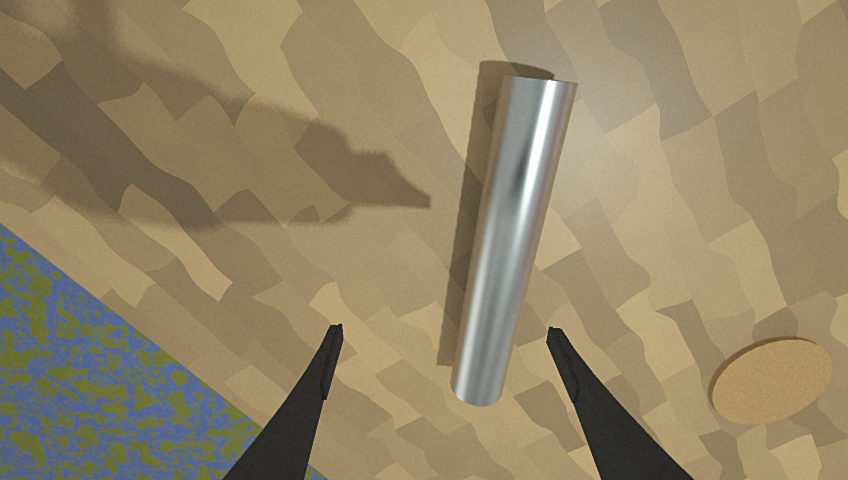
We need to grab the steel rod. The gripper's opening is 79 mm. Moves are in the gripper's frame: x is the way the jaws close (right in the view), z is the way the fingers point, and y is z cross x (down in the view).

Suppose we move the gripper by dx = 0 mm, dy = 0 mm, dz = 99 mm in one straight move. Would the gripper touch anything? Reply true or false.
true

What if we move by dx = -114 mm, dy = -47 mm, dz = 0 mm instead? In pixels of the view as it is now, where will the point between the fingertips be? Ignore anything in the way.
[111, 214]

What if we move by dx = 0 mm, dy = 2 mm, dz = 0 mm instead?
[445, 336]

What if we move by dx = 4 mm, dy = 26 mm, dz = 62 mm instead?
[445, 300]

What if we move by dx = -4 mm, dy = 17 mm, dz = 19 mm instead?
[432, 335]
